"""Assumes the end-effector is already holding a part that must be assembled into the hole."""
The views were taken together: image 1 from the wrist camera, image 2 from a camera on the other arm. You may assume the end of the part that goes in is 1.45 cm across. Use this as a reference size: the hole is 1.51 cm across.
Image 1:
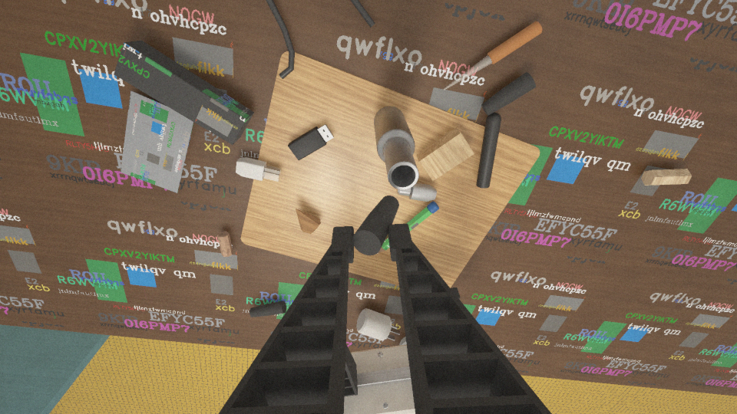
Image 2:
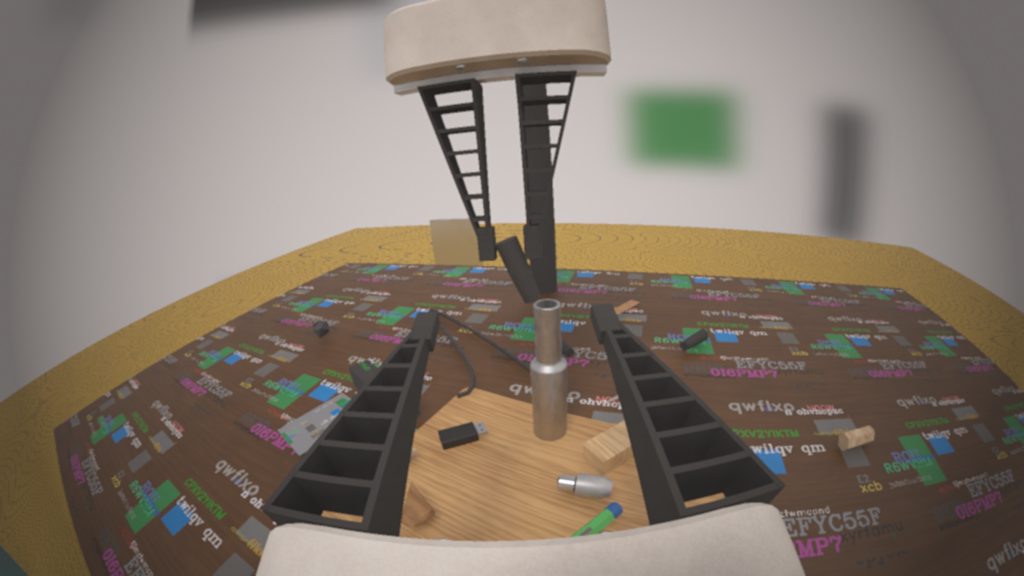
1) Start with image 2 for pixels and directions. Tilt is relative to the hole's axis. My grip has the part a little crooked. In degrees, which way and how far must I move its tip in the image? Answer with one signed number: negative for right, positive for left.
20°
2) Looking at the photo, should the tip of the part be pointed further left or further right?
It should be pointed further left.
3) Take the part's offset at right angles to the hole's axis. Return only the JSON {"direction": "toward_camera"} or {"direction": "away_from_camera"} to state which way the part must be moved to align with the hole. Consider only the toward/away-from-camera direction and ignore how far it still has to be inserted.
{"direction": "away_from_camera"}
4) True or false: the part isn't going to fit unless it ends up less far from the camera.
False
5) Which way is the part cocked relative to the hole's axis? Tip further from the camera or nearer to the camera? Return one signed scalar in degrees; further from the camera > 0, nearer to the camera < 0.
-3
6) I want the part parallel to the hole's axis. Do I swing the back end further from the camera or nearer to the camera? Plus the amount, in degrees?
3° nearer
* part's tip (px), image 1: (390, 203)
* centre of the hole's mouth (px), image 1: (403, 176)
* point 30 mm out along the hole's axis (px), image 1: (409, 200)
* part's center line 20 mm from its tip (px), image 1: (380, 220)
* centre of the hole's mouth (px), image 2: (546, 304)
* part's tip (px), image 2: (532, 299)
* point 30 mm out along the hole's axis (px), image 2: (545, 263)
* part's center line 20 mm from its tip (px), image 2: (520, 272)
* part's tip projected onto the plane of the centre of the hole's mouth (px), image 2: (533, 312)
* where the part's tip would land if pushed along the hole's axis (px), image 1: (388, 196)
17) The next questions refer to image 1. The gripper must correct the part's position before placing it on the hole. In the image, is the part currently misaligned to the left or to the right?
To the left
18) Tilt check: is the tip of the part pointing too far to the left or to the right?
right
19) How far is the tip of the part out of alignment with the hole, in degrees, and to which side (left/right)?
20 degrees, right
